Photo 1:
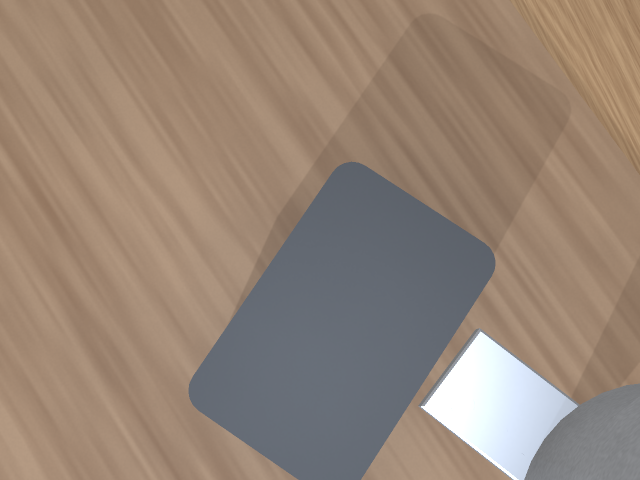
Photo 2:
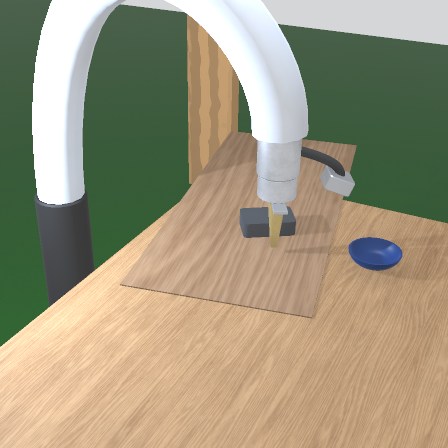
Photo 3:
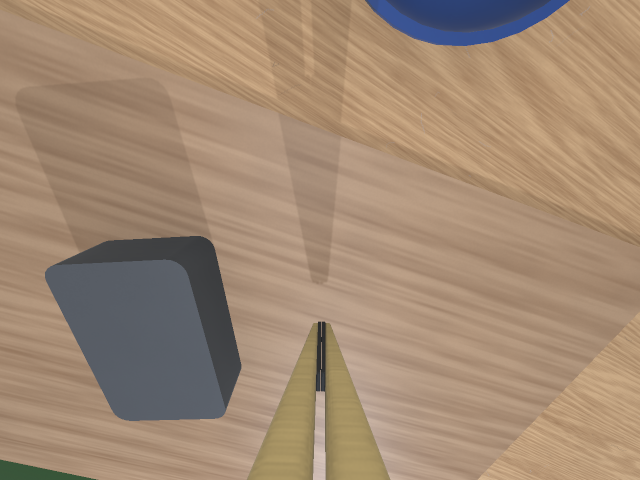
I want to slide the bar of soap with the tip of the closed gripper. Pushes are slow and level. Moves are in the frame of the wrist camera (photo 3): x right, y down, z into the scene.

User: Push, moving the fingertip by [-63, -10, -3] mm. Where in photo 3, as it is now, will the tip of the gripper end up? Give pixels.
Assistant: [186, 309]

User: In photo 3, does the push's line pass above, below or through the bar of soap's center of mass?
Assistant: Above it

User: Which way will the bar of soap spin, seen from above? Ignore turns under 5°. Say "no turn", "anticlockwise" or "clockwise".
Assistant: anticlockwise

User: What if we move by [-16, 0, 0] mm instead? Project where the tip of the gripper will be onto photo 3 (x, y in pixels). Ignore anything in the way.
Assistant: [288, 329]
